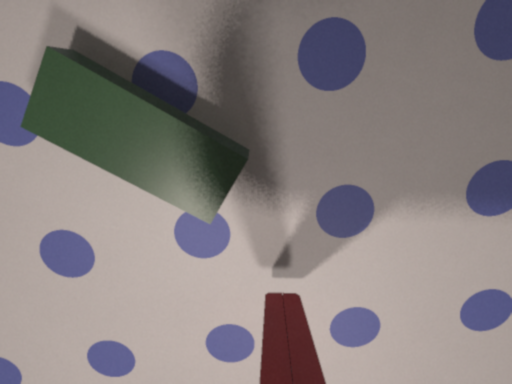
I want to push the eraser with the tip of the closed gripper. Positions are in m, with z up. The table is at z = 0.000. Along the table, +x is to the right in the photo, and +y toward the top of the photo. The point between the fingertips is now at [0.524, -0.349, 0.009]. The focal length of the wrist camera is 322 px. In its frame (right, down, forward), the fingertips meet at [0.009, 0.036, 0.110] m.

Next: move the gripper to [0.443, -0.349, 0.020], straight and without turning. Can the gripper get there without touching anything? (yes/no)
yes

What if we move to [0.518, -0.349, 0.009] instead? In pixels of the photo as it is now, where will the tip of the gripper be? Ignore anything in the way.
[264, 296]
